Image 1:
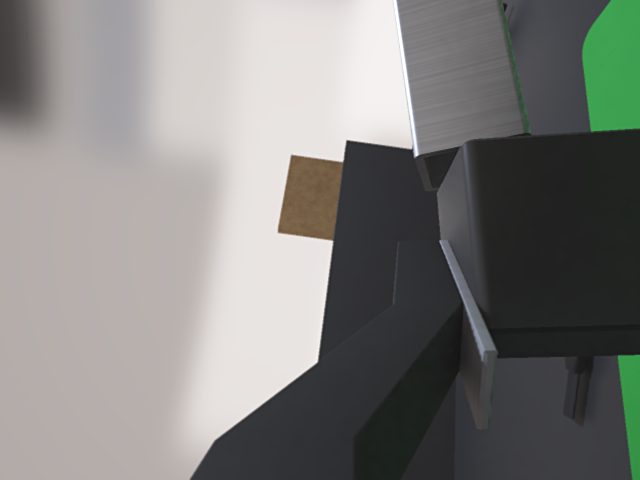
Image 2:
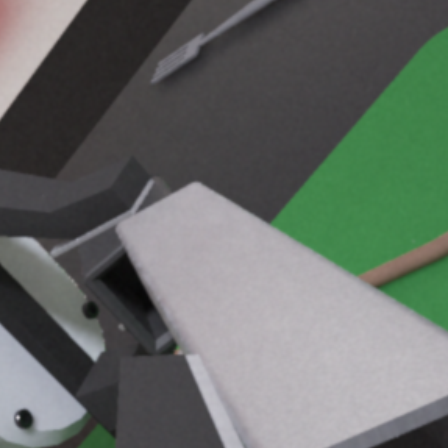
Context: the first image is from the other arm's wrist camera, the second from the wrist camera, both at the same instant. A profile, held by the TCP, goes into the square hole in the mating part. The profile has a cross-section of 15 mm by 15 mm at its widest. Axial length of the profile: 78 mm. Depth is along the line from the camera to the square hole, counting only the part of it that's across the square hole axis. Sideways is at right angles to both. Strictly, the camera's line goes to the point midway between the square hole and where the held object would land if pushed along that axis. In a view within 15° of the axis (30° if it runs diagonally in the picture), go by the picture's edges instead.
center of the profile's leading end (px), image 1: (471, 165)
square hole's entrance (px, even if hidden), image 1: (526, 165)
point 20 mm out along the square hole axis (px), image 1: (509, 31)
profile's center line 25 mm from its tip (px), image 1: (446, 24)
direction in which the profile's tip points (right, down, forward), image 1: [0.07, 0.96, -0.27]
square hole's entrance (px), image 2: (165, 284)
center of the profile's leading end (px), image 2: (175, 243)
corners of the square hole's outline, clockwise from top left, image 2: (99, 281), (174, 220), (231, 286), (156, 342)
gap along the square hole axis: 3 mm
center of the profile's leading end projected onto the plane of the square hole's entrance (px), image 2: (172, 238)
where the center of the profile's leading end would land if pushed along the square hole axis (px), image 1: (473, 182)
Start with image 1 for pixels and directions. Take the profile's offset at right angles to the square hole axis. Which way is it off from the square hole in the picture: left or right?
Left
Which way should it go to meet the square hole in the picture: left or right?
Right
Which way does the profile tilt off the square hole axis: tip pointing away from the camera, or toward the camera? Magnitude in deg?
toward, 3 degrees
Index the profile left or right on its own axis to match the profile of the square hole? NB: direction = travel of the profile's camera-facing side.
right
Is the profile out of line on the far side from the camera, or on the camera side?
On the far side from the camera, 4 mm.
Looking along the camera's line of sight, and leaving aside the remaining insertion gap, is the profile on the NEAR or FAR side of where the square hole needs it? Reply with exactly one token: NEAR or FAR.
FAR
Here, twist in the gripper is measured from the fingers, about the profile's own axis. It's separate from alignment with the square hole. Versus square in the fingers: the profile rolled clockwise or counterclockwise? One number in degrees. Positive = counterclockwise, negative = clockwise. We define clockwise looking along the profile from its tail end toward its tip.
26
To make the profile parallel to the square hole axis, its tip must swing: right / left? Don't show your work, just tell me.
left
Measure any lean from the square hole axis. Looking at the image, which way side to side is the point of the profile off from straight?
Right
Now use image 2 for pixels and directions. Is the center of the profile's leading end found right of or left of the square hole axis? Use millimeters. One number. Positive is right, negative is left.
5
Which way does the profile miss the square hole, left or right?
right
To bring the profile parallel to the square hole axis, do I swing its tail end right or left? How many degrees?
left, 3 degrees
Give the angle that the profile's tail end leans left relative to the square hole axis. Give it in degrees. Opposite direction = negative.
-3
